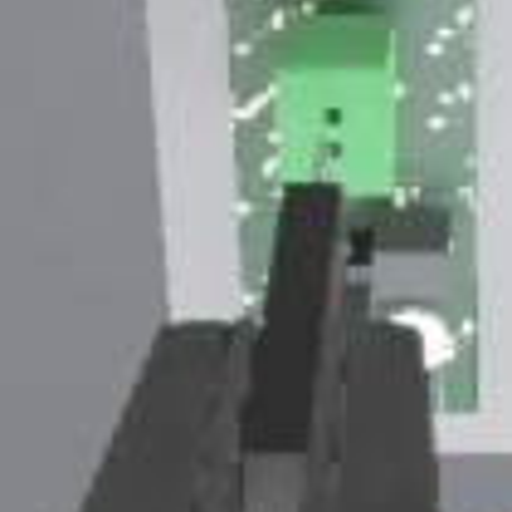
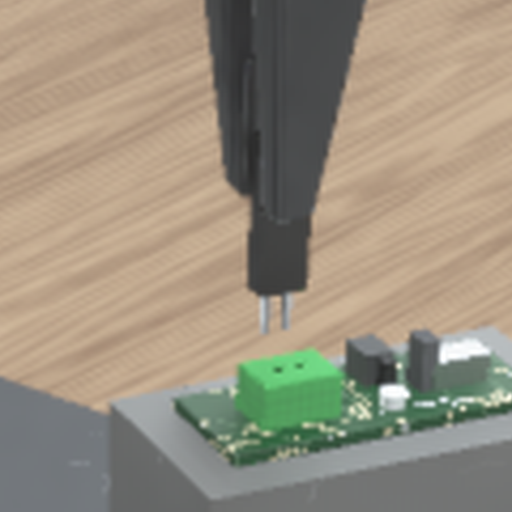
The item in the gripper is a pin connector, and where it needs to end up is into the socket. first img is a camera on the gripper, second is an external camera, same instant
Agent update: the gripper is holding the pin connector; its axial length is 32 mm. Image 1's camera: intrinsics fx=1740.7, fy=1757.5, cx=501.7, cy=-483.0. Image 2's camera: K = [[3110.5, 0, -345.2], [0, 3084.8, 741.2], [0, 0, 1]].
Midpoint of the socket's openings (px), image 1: [332, 134]
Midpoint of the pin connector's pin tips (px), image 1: [323, 160]
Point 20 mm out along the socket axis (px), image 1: [308, 313]
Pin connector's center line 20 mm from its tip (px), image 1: [296, 353]
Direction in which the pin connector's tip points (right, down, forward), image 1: [0.00, -0.33, 0.94]
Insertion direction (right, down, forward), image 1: [0.00, -0.33, 0.94]
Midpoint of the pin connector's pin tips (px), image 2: [275, 330]
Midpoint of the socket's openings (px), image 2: [289, 366]
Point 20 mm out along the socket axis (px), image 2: [295, 247]
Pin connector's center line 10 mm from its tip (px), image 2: [277, 270]
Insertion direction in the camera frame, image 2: [0.06, 0.85, 0.53]
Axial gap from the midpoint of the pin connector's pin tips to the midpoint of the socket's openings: 6.6 mm
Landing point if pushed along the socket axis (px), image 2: [273, 370]
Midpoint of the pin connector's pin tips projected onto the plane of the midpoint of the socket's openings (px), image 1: [331, 107]

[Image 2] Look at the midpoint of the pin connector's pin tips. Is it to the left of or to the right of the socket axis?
Left

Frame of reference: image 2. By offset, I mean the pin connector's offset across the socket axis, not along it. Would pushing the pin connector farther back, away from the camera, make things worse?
No

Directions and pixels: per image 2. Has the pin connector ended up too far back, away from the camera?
No

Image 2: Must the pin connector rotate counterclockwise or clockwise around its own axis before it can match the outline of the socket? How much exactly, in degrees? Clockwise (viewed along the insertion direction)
0.0°
